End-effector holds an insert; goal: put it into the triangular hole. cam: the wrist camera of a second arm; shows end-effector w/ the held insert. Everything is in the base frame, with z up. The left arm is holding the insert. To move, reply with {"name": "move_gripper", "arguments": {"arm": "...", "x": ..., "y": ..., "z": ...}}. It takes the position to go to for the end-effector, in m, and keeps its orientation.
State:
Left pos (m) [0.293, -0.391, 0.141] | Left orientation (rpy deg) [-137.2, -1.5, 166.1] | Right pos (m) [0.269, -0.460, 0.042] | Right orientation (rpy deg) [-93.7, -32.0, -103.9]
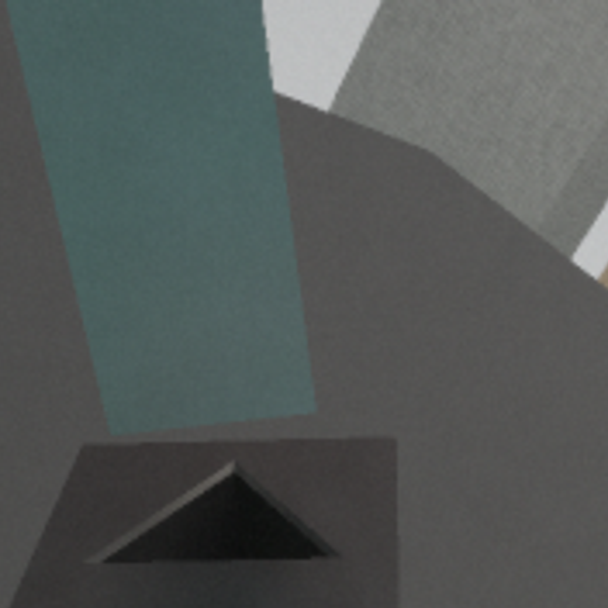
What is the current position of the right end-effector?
[0.269, -0.460, 0.042]

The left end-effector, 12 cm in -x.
{"name": "move_gripper", "arguments": {"arm": "left", "x": 0.173, "y": -0.391, "z": 0.141}}
